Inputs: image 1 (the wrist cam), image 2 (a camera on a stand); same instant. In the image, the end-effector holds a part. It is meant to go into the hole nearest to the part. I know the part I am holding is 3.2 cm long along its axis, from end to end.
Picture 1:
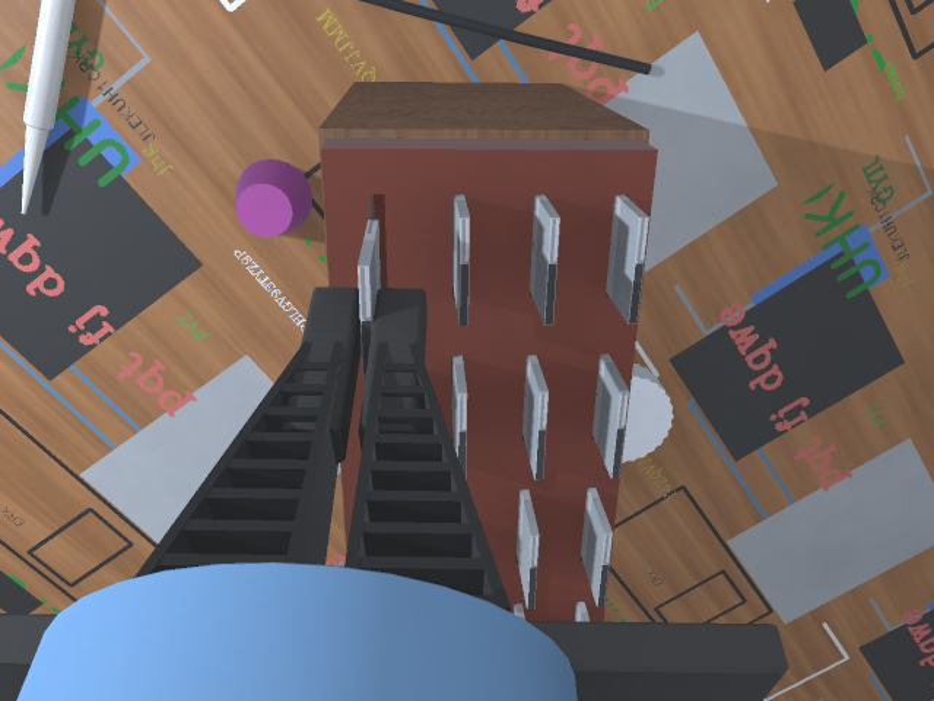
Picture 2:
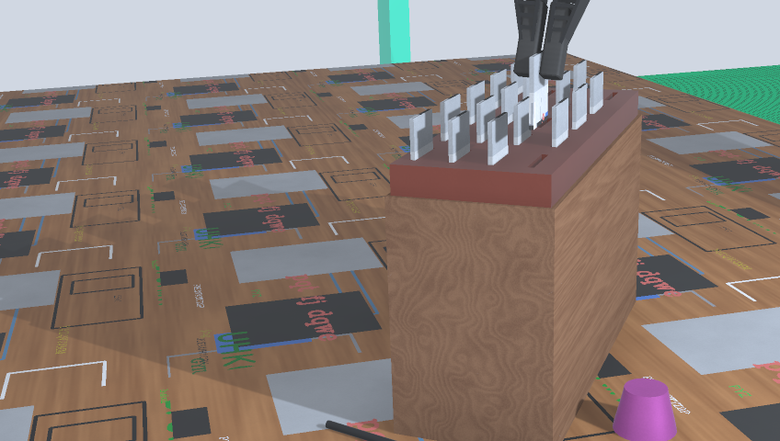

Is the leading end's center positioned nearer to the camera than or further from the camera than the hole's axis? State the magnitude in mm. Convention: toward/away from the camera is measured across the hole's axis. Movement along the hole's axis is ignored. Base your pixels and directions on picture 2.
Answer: 0 mm
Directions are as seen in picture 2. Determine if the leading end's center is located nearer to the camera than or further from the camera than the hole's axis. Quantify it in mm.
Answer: 0 mm
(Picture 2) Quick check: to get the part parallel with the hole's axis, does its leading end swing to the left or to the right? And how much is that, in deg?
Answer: 0°
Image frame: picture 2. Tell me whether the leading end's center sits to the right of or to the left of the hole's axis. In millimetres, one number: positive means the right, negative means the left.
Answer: 0
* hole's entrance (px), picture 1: (379, 247)
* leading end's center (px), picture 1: (375, 272)
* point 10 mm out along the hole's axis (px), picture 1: (377, 261)
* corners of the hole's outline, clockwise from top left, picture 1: (370, 194), (384, 194), (387, 298), (374, 298)
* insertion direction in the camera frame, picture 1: [-0.06, -0.41, 0.91]
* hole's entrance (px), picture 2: (537, 160)
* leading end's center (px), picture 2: (538, 124)
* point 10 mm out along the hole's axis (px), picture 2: (538, 139)
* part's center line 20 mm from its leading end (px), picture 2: (538, 80)
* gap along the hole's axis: 17 mm
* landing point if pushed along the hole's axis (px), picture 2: (538, 160)
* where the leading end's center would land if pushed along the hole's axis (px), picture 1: (379, 249)
